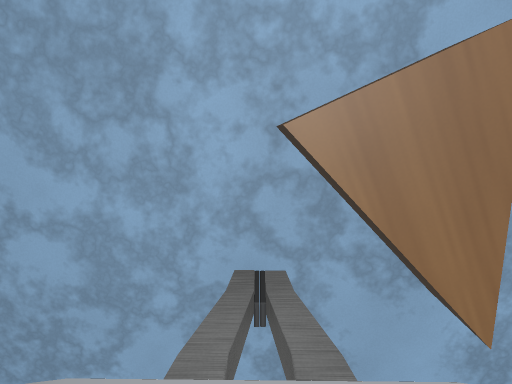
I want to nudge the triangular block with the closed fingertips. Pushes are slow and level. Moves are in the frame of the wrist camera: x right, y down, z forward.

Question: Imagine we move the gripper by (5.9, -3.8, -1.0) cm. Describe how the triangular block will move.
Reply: It slides, and turns counterclockwise by about 35° (seen from above).

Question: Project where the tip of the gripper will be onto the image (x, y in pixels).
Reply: (394, 202)

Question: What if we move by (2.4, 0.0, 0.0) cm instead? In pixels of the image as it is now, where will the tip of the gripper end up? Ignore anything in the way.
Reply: (311, 280)
